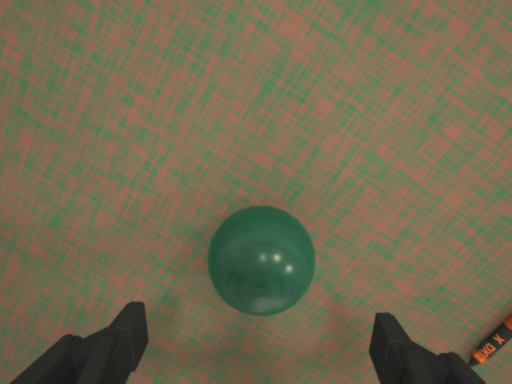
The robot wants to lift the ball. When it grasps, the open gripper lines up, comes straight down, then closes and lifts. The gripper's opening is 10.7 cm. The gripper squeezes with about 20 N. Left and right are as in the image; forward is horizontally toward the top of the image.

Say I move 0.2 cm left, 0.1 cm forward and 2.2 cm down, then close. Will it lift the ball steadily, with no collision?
No.
